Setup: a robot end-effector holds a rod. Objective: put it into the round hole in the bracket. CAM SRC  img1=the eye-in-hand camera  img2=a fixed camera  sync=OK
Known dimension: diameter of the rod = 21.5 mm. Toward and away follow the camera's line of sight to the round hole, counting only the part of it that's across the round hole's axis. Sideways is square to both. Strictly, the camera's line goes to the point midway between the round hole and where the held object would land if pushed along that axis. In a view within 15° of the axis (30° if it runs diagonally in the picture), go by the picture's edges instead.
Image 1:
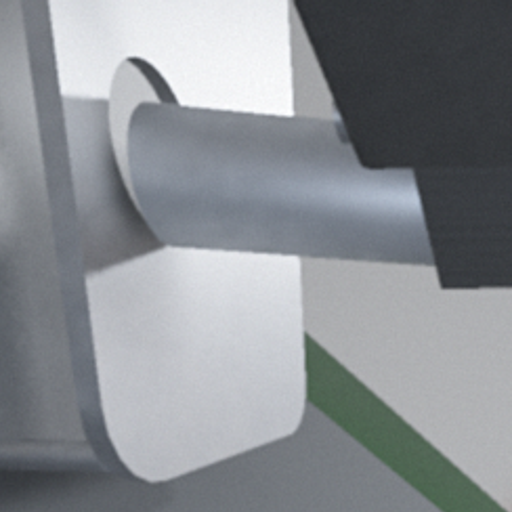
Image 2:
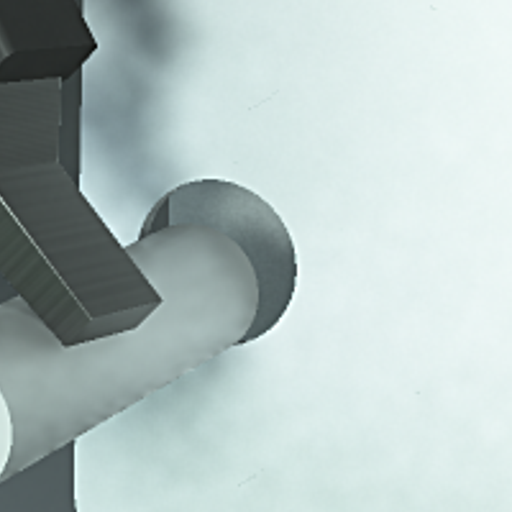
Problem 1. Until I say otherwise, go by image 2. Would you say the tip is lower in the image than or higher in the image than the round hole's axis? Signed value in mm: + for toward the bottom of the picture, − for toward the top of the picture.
2.4
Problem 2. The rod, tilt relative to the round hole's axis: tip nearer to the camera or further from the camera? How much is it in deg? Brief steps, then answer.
Tip at (193, 289)
50 mm back along its center line: (56, 361)
If it were straight, that would be at (43, 357)
The difference has a component of 9.5 px nearer to the camera
At about 6.37 px/mm, that's 9.5 / 6.37 = 1.5 mm
Its rear end leans asin(1.5 / 50) = 2° that way, so its tip points further from the camera
Answer: Further, 2°
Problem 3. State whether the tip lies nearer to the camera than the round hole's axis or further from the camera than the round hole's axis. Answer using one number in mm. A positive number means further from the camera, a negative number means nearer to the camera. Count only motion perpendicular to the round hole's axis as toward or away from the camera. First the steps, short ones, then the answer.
Image 2: tip at (193, 289), round hole at (216, 263)
Image 1: tip at (164, 178), round hole at (160, 154)
Let g be the gap along the axis, d the offset away from image 2's camera, and s the offset downward in image 2
s ≈ 2.4 mm
In image 2 it looks 4.9 mm out along the axis: 0.45 g + 0.9 d = 4.9
In image 1 it looks -0.2 mm out along the axis: 0.9 g - 0.43 d + 0.11 s = -0.2
Solving: g = 1.7 mm, d = 4.6 mm
Answer: 4.6
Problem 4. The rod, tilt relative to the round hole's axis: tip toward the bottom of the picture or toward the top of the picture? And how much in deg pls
Up, 1°
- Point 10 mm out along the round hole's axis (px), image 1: (221, 158)
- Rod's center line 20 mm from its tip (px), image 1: (288, 188)
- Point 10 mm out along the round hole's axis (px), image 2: (189, 275)
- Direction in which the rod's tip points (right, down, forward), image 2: [0.13, -0.19, 0.97]
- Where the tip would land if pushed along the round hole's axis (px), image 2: (197, 287)
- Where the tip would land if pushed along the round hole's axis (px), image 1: (153, 177)
